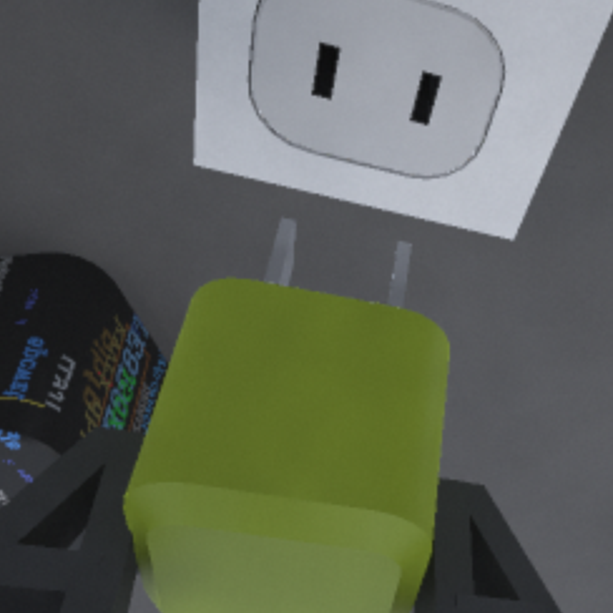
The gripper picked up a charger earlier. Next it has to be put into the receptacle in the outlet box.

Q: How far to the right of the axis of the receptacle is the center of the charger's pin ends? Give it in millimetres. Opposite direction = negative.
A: -1.7
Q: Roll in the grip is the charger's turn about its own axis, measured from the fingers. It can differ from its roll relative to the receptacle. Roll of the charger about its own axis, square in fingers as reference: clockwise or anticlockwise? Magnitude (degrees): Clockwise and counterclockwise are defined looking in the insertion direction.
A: anticlockwise, 5 degrees
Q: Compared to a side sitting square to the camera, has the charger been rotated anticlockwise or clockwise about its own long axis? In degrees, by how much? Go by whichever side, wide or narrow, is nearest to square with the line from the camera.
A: anticlockwise, 4 degrees
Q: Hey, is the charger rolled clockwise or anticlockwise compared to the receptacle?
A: anticlockwise
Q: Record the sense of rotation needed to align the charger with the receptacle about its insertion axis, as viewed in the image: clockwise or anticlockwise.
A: clockwise
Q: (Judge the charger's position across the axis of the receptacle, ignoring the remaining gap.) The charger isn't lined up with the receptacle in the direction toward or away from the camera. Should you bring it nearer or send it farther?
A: Nearer
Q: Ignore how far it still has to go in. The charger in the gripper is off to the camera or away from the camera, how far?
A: Away from the camera, 3.8 mm.
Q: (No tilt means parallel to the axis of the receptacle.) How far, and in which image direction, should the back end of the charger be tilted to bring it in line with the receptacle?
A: 4° to the right
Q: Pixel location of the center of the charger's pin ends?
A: (345, 249)
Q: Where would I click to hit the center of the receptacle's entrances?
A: (376, 85)
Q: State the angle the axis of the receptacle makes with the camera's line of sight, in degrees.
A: 33 degrees
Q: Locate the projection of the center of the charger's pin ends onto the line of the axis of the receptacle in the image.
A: (363, 226)
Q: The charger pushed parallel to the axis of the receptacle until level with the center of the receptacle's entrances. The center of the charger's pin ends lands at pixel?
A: (360, 110)
